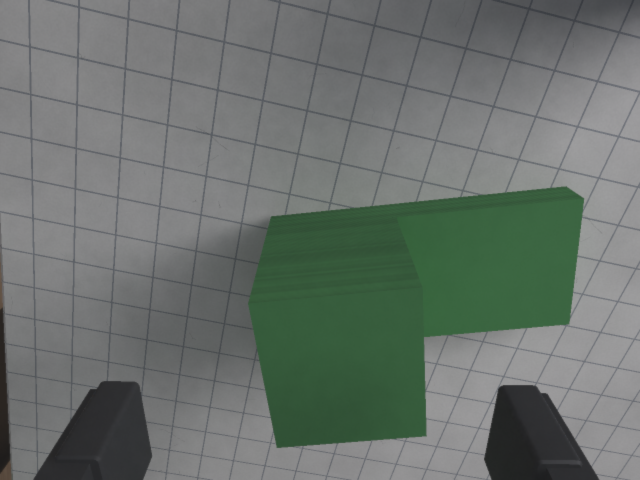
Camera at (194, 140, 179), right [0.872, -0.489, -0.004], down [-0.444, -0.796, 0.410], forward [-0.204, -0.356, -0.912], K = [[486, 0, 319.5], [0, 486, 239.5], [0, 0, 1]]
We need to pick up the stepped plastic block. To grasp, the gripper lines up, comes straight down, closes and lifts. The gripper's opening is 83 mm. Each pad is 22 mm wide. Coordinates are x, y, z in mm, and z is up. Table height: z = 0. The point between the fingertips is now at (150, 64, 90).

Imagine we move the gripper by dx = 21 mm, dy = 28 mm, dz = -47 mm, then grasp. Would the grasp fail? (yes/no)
yes

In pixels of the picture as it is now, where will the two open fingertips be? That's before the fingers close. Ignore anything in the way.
(196, 215) and (472, 217)

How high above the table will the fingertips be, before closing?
43 mm
